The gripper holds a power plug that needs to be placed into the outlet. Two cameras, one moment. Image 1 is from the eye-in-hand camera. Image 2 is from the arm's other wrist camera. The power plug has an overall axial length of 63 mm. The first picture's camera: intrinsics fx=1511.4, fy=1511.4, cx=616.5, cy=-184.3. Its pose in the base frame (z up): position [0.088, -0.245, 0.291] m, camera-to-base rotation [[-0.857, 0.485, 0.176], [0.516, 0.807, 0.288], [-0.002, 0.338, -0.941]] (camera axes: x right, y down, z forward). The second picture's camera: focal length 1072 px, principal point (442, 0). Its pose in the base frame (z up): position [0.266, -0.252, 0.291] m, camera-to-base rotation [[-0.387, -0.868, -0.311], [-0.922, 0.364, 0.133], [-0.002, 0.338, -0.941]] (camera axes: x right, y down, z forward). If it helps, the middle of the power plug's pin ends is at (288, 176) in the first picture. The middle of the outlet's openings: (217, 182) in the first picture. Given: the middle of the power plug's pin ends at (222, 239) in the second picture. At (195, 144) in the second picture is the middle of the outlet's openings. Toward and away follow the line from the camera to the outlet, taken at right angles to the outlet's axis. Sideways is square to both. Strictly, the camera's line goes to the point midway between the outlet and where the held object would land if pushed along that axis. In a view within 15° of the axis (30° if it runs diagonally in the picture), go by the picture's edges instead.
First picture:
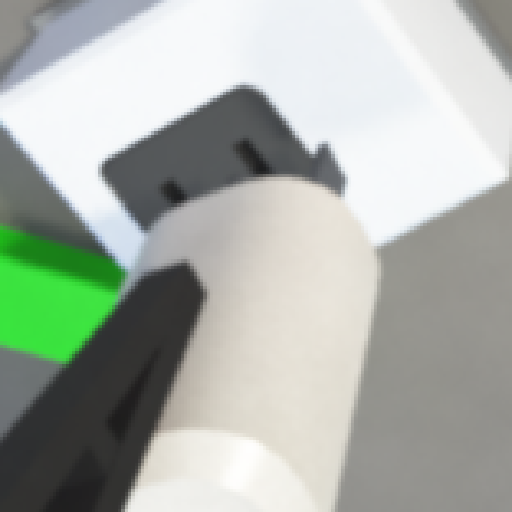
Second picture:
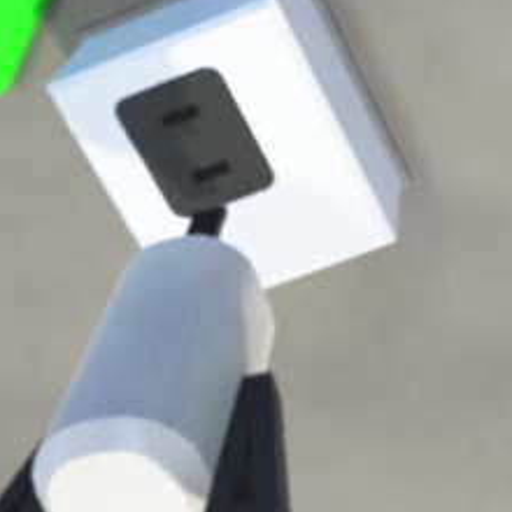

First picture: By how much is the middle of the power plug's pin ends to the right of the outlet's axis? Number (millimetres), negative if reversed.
8.5

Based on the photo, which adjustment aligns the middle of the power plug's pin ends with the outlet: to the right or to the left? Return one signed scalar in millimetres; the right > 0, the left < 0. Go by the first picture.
-8.5

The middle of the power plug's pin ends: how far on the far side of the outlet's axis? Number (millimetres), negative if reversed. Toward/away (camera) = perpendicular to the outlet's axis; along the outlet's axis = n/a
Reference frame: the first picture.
-12.5

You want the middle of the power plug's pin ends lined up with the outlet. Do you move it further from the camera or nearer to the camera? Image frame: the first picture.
further

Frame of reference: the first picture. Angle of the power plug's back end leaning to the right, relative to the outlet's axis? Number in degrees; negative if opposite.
1

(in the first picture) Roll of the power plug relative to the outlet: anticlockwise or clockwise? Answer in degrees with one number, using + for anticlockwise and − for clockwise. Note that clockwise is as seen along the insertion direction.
-10

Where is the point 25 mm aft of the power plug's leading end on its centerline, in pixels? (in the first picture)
(249, 299)

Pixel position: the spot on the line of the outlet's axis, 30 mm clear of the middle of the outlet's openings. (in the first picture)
(155, 323)

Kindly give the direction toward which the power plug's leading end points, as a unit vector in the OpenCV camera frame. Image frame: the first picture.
[-0.02, -0.34, 0.94]

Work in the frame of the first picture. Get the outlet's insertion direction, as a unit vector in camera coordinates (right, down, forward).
[0.00, -0.34, 0.94]

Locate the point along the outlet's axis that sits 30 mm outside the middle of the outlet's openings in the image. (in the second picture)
(155, 230)

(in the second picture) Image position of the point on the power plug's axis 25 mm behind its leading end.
(191, 328)

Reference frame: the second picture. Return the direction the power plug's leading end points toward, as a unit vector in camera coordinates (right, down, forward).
[0.01, -0.36, 0.93]

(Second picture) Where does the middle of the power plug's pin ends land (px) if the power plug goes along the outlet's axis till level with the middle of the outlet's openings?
(233, 208)

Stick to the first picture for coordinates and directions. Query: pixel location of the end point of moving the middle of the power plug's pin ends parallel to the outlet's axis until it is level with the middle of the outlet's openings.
(305, 132)
